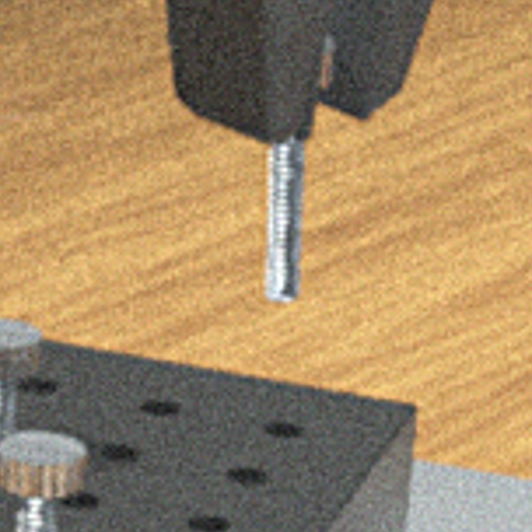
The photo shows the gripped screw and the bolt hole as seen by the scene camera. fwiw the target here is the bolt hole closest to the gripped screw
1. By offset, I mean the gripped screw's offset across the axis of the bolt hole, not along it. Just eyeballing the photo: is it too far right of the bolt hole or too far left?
It's too far left.
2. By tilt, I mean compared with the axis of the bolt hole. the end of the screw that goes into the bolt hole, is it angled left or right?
right
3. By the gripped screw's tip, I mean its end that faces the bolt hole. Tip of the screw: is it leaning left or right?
Right.
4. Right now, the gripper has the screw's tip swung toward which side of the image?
Right
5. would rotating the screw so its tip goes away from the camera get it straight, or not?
no
